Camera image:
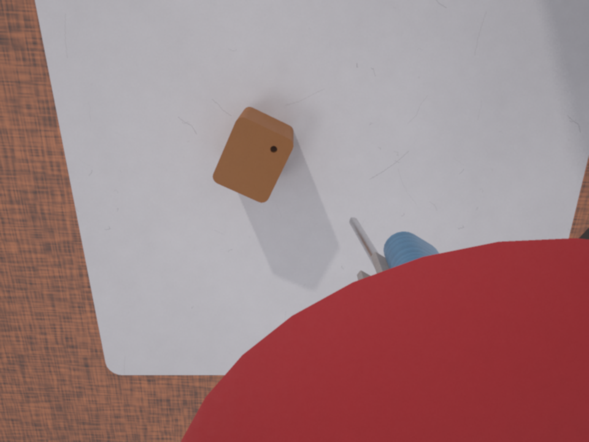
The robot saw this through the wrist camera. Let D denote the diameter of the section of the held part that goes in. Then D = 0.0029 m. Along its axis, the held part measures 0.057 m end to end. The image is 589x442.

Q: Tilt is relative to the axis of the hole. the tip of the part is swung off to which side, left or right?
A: left

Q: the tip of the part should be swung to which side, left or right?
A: right

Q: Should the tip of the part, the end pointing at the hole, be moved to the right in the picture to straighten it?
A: Yes

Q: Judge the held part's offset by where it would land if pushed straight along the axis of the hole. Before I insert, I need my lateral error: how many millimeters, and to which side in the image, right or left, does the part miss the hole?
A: 29.0 mm, right

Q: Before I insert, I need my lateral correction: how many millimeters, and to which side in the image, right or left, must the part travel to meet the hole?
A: 29.0 mm, left

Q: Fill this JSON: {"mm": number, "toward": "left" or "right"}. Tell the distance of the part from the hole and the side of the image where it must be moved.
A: {"mm": 29.0, "toward": "left"}

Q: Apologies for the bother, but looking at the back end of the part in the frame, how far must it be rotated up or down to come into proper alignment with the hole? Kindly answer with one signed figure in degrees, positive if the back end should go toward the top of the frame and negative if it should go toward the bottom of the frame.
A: -5°

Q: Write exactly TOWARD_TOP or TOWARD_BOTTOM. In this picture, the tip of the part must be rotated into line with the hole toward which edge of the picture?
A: TOWARD_TOP

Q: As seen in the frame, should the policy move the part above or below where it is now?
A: Above
